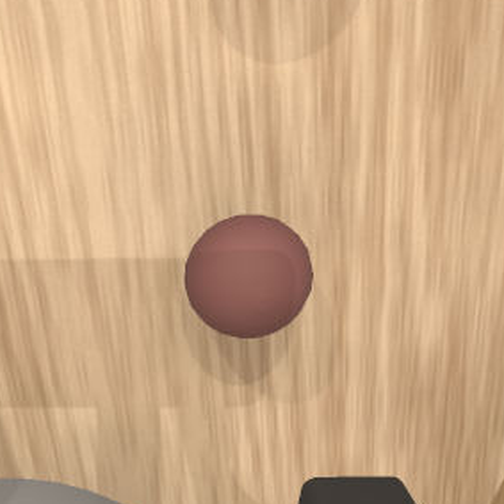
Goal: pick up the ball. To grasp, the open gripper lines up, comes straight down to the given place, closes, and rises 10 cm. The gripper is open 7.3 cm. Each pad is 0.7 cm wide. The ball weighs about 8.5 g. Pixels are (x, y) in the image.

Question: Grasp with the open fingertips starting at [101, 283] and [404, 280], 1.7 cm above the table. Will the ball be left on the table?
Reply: No.
